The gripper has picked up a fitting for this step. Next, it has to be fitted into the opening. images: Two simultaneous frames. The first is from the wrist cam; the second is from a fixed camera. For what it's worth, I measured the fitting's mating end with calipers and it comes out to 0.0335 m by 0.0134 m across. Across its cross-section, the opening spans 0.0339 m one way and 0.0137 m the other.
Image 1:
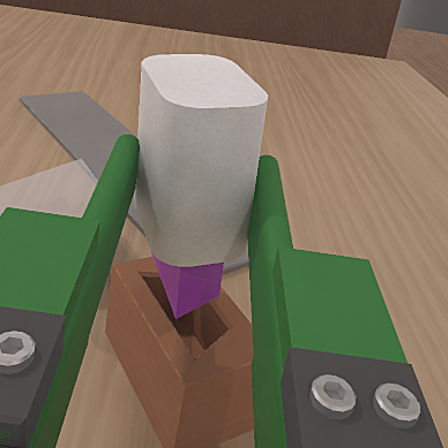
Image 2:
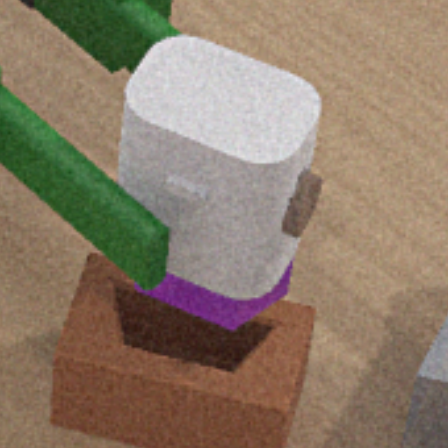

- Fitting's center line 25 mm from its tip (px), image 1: x=190, y=195
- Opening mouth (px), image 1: x=188, y=305
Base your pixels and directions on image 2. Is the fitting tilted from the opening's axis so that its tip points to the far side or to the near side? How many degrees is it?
3° to the near side
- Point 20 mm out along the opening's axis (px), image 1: x=198, y=246
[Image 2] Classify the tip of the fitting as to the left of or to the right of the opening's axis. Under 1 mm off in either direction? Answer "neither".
Right
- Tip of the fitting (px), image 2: x=197, y=288
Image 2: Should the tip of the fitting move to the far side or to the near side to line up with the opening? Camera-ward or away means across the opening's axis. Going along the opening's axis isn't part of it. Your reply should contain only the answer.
Near side
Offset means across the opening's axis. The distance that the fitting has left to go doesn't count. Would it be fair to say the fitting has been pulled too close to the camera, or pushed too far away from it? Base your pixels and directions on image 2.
pushed
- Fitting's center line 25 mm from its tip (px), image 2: x=208, y=208
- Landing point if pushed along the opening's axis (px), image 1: x=177, y=305
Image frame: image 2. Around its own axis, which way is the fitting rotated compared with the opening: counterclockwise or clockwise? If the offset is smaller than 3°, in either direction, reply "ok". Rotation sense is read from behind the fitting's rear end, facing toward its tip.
Clockwise
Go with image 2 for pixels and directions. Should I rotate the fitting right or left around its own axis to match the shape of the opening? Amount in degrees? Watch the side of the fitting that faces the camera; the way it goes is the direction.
11° right
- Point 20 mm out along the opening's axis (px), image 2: x=192, y=272
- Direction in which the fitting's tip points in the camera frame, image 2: [0.00, 0.67, 0.74]
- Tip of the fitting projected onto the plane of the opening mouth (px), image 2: x=194, y=319
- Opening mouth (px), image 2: x=186, y=329
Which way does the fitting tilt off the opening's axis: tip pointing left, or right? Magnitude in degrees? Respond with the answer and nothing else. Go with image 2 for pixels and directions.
1° left
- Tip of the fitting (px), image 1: x=183, y=273
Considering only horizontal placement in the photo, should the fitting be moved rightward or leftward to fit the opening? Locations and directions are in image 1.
It should be moved rightward.
